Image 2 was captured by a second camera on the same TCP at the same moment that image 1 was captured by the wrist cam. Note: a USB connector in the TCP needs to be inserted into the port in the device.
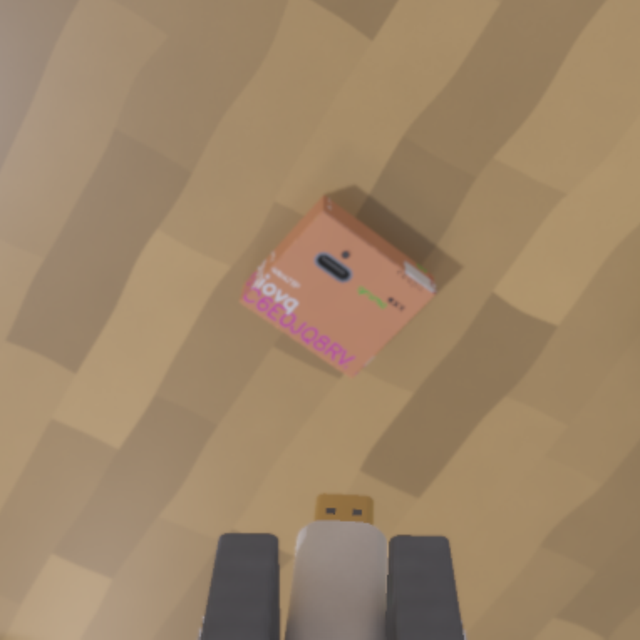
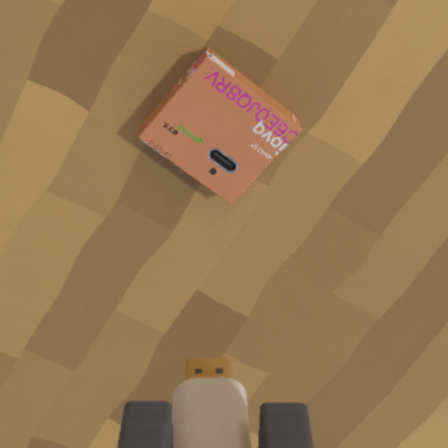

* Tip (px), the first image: (345,499)
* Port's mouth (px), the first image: (333,267)
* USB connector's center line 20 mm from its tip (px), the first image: (336,632)
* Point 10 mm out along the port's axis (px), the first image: (332,290)
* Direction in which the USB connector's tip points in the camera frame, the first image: [0.05, -0.35, 0.93]
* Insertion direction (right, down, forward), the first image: [0.00, -0.35, 0.94]
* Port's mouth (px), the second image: (222,160)
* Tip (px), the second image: (208,361)
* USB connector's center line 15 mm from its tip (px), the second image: (211,435)
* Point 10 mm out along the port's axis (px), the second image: (222,177)
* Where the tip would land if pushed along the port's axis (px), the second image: (214,170)
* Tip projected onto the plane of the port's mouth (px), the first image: (344,254)
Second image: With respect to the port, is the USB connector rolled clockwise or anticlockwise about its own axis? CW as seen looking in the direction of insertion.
Anticlockwise
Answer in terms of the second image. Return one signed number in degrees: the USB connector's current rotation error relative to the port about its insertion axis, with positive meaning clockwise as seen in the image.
-39
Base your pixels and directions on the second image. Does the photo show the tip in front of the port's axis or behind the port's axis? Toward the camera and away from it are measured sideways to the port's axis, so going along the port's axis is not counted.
Behind
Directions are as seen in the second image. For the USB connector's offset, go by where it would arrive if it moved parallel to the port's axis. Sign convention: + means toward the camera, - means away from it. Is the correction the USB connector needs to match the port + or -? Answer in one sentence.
The correction is +.
